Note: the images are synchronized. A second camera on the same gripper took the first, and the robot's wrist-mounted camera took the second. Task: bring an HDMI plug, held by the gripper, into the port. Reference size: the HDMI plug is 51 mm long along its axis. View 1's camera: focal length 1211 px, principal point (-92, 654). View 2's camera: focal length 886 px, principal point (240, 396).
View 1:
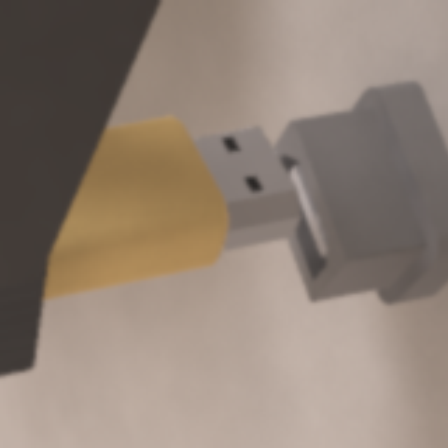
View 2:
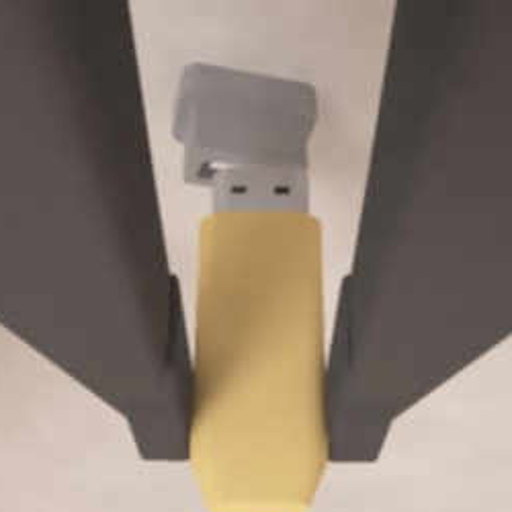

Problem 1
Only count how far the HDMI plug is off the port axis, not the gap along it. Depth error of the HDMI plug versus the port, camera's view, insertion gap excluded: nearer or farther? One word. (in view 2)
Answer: nearer
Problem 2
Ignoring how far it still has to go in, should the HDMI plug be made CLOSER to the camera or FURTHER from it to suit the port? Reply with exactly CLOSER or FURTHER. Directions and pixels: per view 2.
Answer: FURTHER
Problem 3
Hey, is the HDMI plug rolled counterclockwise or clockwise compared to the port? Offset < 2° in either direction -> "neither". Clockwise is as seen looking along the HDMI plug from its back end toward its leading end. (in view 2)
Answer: Counterclockwise
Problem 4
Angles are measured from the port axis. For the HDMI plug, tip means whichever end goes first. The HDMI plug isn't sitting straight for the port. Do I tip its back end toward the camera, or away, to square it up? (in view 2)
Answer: Toward
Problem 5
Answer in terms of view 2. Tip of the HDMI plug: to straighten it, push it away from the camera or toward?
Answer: Away
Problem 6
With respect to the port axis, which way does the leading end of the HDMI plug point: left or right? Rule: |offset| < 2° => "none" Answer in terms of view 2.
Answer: none
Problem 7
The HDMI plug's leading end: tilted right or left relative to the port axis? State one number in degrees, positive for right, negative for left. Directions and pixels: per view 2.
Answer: 2
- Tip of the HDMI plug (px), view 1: (274, 174)
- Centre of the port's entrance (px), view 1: (301, 212)
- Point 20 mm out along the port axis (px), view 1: (140, 242)
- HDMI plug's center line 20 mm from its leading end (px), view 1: (95, 209)
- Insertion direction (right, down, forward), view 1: [0.96, -0.23, 0.18]
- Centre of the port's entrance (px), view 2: (245, 174)
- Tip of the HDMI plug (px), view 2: (260, 175)
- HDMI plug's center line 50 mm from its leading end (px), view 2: (258, 504)
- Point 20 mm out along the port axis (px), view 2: (246, 279)
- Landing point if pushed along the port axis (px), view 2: (259, 135)
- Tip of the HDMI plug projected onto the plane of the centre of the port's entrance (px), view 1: (338, 163)
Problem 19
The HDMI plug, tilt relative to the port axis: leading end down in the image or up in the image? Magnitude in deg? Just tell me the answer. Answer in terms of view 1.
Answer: Up, 1°
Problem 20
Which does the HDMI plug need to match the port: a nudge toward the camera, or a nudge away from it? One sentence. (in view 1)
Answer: It needs a nudge away from the camera.
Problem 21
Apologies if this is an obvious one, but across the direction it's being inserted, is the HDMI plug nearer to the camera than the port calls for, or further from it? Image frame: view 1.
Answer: nearer
